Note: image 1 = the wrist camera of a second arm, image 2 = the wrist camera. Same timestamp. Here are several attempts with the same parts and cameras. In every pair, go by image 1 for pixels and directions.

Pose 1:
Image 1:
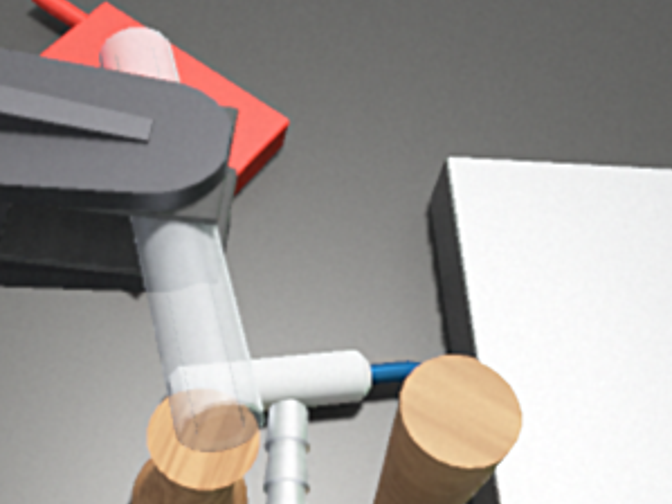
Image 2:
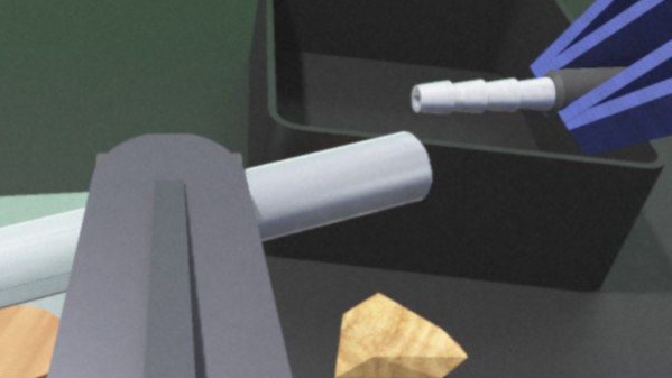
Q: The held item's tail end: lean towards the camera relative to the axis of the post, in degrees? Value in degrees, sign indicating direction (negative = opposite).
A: -1

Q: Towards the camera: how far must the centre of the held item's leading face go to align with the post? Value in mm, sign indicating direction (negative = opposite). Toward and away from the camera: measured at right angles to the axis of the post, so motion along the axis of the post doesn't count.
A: 5
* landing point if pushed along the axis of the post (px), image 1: x=220, y=438

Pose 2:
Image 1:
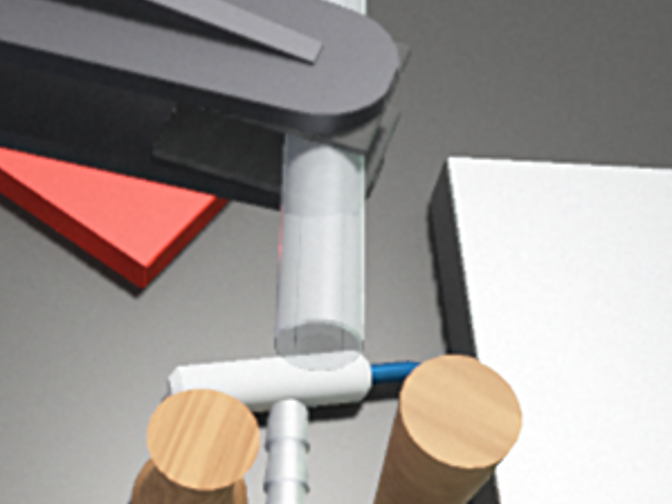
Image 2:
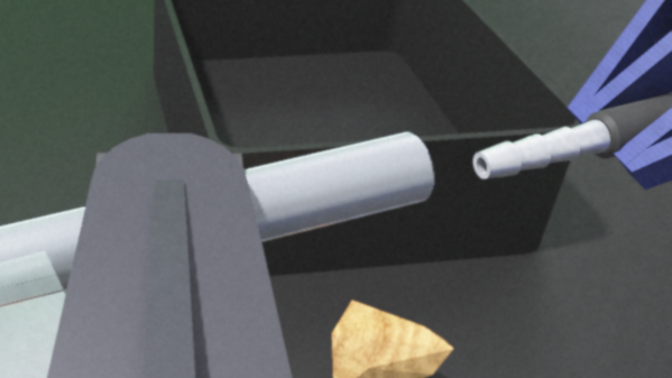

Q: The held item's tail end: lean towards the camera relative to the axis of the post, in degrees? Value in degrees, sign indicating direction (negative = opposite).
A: -1

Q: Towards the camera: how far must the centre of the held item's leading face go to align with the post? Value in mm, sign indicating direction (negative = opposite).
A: 0
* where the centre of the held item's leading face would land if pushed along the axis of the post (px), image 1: x=317, y=413

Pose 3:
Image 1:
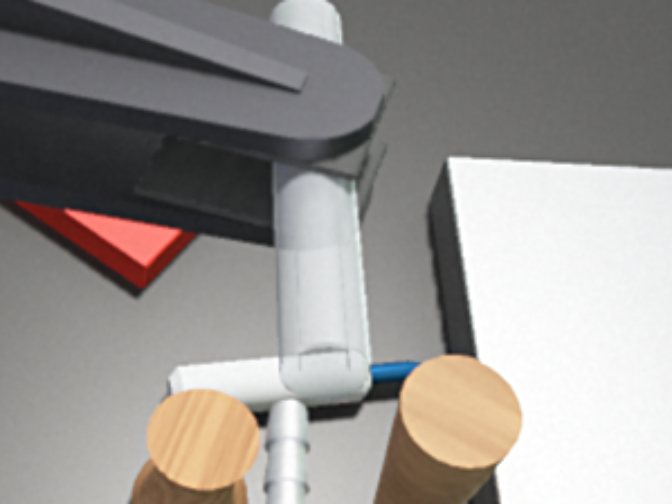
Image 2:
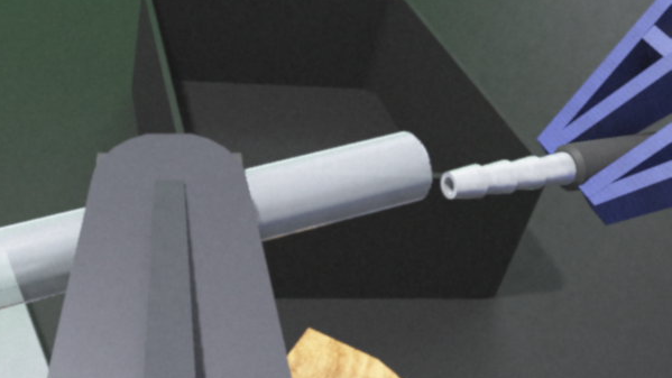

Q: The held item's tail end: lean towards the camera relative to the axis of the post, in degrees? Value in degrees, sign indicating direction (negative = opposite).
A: -5

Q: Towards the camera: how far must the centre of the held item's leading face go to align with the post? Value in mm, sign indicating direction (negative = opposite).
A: -1
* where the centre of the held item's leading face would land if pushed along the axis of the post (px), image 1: x=325, y=406

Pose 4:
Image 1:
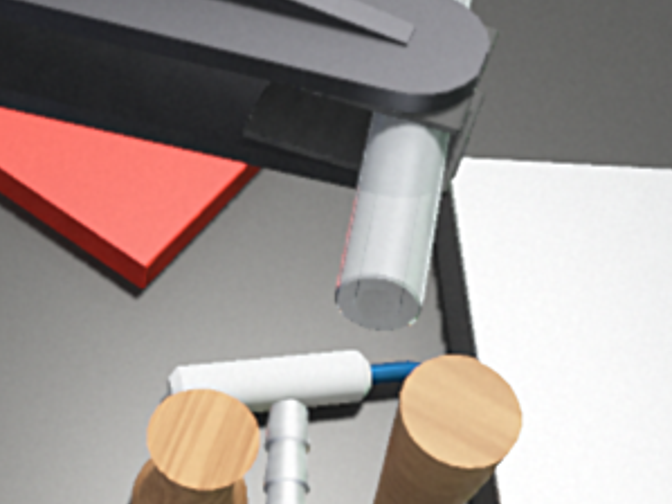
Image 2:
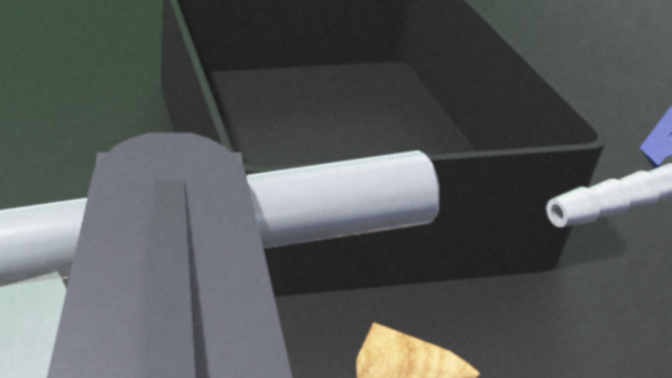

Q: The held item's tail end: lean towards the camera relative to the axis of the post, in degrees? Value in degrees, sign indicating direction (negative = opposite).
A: -3

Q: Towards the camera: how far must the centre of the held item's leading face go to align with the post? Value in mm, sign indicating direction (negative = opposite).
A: 0
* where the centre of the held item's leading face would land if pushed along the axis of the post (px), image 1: x=379, y=411
